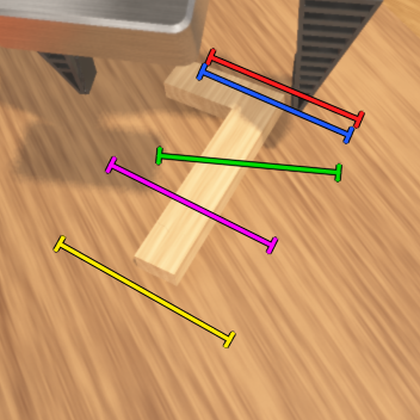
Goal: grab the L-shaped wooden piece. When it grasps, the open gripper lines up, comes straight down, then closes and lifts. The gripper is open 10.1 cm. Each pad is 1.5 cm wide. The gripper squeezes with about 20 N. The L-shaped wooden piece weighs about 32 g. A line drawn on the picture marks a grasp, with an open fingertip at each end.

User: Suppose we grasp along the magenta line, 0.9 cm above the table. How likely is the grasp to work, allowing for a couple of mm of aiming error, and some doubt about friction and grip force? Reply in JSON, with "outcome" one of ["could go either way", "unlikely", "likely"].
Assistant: {"outcome": "likely"}
